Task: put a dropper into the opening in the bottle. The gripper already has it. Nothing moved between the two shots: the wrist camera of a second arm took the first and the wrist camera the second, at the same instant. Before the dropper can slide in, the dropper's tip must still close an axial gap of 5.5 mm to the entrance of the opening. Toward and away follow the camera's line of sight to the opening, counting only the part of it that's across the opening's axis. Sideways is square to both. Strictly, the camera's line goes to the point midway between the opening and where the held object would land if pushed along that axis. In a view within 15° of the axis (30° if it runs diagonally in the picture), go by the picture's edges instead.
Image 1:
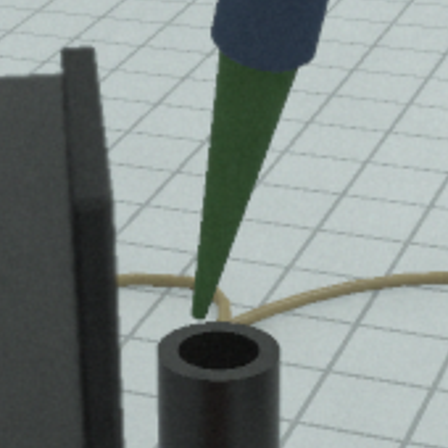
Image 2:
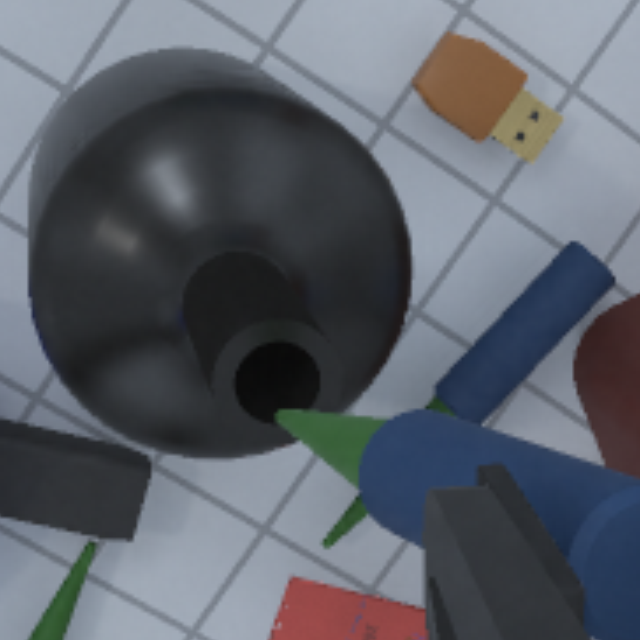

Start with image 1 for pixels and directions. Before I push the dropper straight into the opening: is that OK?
Not yet. Swing the dropper's rear end 11° to the left and 8° away from the viewer, pivoting on its tip. Shift the dropper 2.7 mm to the right and 0.6 mm away from the viewer. Then guide it straight in.
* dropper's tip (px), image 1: (198, 315)
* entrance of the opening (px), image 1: (218, 350)
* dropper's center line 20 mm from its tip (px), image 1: (228, 190)
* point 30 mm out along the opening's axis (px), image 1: (217, 144)
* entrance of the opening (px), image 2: (277, 383)
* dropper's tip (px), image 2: (283, 416)
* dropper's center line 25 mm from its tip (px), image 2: (357, 447)
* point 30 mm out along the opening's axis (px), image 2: (317, 460)
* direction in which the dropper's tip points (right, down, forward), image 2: [-0.32, -0.22, 0.92]
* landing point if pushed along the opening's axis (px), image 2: (277, 403)
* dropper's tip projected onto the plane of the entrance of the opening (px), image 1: (198, 352)
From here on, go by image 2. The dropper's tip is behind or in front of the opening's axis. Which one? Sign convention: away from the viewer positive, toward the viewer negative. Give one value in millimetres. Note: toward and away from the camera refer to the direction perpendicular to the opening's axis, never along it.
2.5
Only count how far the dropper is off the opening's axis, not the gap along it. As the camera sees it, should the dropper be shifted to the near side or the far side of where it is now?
the near side
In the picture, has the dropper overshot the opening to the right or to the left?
It has overshot to the left.
